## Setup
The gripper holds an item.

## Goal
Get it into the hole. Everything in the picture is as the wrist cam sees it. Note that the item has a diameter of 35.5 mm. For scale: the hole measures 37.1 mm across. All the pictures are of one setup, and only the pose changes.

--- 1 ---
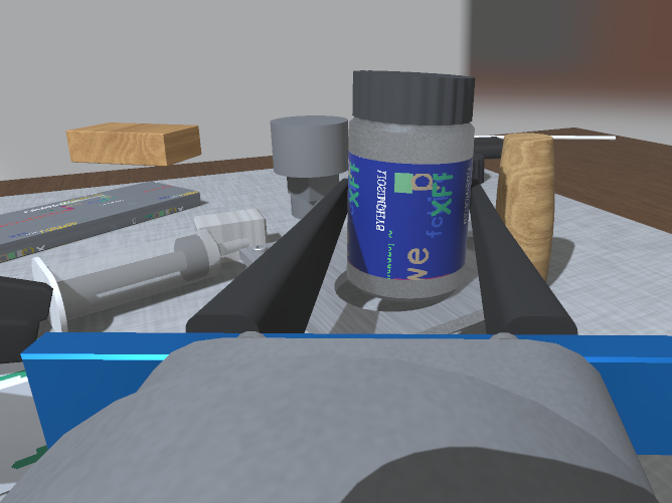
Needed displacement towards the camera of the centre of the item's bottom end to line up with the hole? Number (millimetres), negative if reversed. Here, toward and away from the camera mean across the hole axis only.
0.3
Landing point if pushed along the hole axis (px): [405, 281]
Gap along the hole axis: 1.0 mm

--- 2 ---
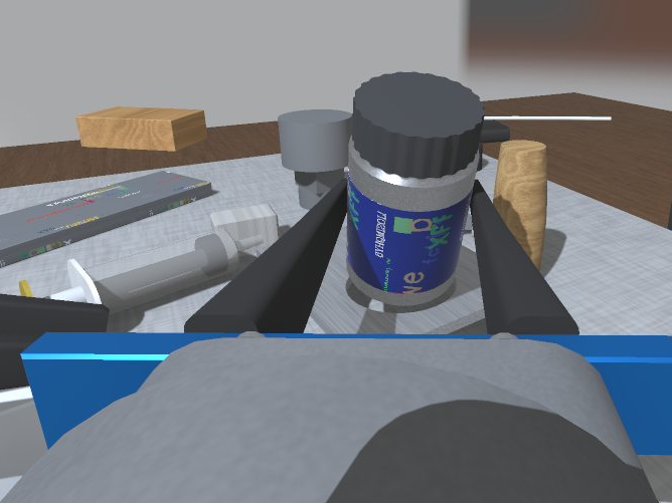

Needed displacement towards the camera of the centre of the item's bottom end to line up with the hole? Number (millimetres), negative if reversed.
-2.7
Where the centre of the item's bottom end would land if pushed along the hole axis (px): [401, 286]
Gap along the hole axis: 7.5 mm

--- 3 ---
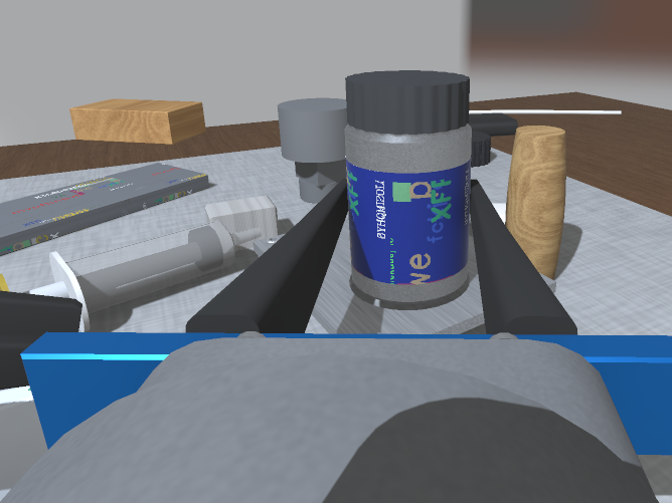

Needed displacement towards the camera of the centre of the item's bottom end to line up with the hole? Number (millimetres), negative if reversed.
0.0
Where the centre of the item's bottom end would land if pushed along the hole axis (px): [409, 277]
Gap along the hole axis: 0.2 mm

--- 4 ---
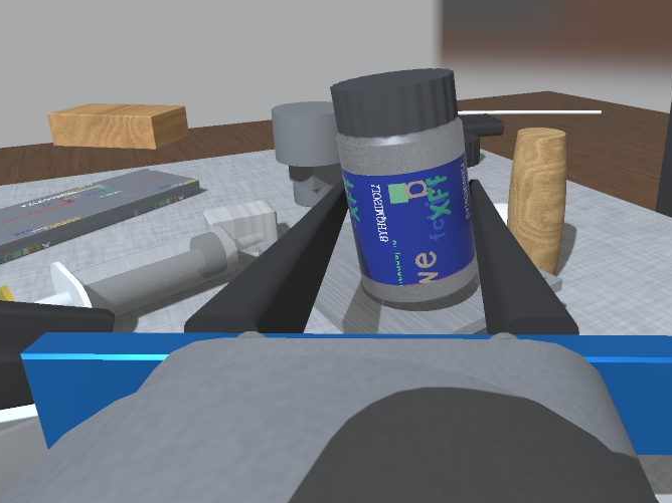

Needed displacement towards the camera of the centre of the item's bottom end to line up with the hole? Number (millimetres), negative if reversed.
-2.2
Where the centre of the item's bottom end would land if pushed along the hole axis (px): [420, 282]
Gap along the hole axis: 2.1 mm

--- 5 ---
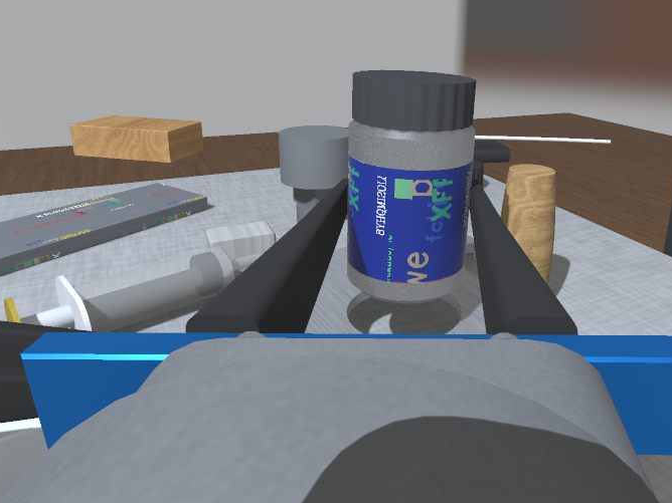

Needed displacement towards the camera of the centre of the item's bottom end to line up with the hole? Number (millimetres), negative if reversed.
-4.6
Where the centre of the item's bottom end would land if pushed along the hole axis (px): [404, 316]
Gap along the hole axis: 13.7 mm

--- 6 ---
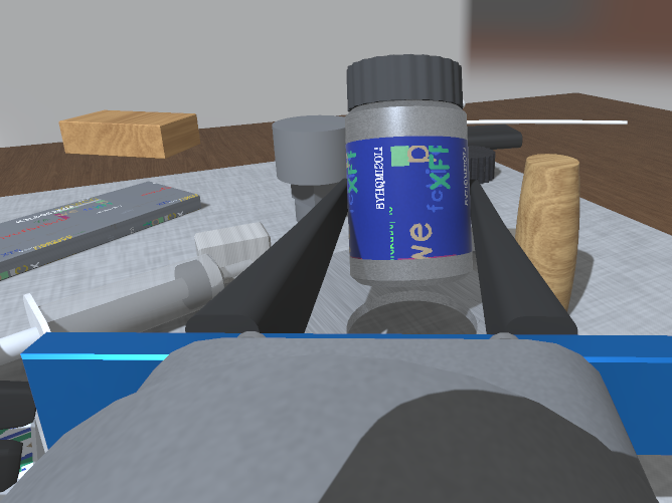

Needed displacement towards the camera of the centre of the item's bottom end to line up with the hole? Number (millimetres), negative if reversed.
6.9
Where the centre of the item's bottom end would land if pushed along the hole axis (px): [412, 310]
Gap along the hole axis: 10.9 mm

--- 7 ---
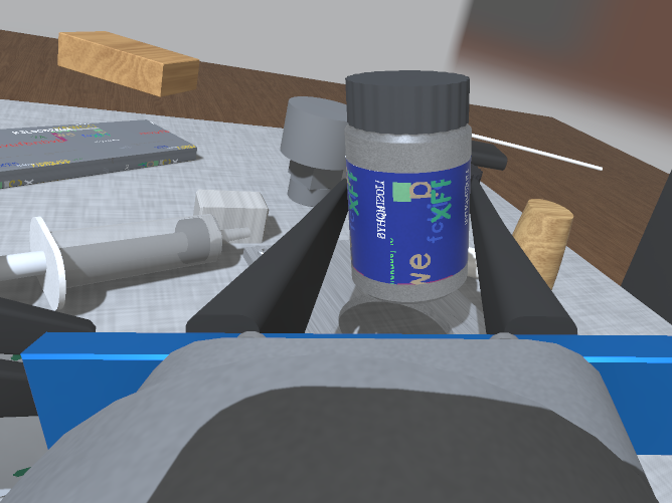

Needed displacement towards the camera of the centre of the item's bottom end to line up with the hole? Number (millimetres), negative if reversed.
3.5
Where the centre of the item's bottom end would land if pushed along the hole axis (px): [397, 320]
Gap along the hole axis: 16.1 mm

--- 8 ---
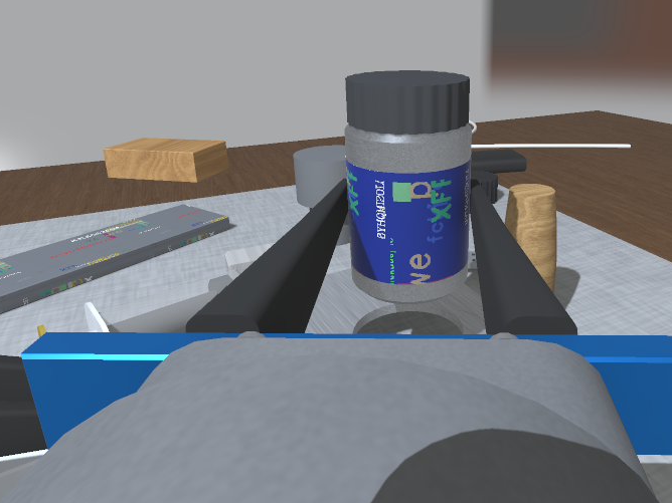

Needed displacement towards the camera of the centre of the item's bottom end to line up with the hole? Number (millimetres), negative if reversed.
-7.2
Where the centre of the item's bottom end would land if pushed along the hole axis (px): [411, 342]
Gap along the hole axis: 23.2 mm
